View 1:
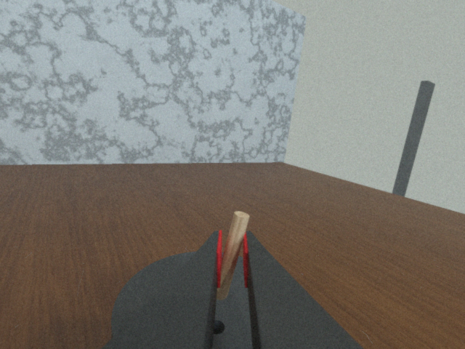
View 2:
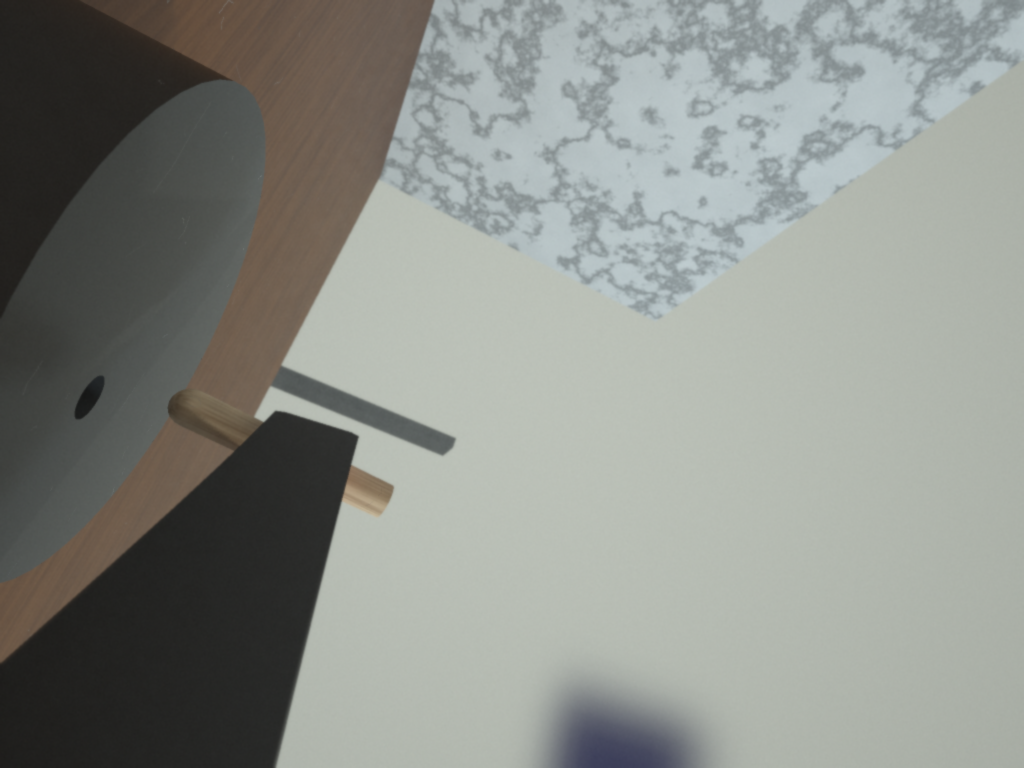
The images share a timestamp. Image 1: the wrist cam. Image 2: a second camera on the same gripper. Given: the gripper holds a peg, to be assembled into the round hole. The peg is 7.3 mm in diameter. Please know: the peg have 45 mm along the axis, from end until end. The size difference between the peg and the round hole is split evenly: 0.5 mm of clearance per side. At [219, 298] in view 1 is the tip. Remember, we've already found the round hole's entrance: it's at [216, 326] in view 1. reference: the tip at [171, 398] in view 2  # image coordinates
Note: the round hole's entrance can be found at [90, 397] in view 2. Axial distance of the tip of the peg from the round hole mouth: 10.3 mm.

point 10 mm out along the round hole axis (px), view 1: [218, 309]
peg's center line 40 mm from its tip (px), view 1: [239, 224]
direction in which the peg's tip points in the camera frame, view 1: [-0.24, 0.95, 0.19]
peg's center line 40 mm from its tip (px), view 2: [363, 491]
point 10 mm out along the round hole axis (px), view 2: [150, 419]
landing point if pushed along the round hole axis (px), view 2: [113, 376]
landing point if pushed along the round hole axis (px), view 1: [217, 315]
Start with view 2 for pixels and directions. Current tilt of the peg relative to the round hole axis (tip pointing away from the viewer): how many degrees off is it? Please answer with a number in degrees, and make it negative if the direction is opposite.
-7
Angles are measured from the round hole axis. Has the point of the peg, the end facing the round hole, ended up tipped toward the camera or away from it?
Toward the camera
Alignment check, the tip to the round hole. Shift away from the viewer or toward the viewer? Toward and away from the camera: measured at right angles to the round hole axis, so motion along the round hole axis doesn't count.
toward
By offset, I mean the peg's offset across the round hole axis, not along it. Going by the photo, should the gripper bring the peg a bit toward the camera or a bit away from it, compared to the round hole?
A bit toward the camera, 5.0 mm.
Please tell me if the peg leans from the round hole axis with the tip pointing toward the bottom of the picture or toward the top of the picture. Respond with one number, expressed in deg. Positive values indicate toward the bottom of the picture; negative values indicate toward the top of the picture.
-5
